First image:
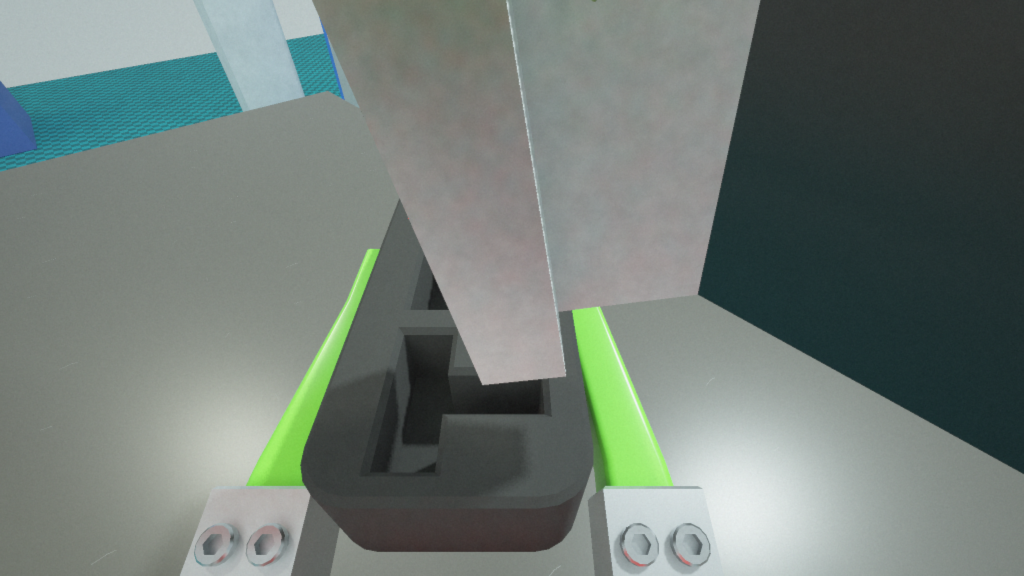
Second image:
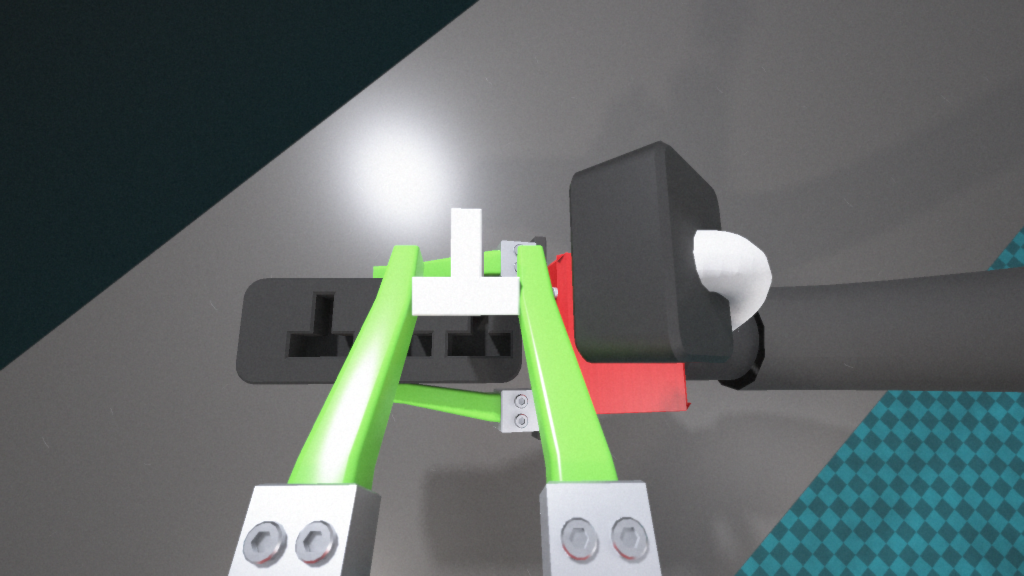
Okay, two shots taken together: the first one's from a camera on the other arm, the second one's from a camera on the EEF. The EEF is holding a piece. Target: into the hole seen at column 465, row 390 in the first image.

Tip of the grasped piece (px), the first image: (584, 289)
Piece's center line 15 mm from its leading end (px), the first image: (576, 184)
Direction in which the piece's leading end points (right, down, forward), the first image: [0.18, 0.69, 0.70]
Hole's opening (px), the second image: (479, 324)
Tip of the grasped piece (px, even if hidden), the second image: (473, 272)
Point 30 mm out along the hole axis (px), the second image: (473, 315)
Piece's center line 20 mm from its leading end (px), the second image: (471, 269)
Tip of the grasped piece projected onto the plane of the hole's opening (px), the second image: (477, 284)
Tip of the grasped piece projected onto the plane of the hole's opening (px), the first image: (567, 386)

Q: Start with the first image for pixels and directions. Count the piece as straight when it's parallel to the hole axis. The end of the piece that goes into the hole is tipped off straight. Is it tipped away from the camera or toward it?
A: away

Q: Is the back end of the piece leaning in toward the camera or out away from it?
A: toward

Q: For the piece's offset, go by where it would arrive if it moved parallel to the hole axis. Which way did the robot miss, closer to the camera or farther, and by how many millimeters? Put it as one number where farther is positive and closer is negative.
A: +1.2 mm

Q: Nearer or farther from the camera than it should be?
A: farther

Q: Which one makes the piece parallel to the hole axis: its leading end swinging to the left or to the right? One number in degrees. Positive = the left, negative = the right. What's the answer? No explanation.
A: 10

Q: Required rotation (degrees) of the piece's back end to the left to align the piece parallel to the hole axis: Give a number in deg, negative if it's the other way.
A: -10

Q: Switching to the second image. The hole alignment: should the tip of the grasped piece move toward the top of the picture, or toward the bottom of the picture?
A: Down

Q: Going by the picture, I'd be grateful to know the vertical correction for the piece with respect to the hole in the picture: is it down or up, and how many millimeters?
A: Down, 16.3 mm
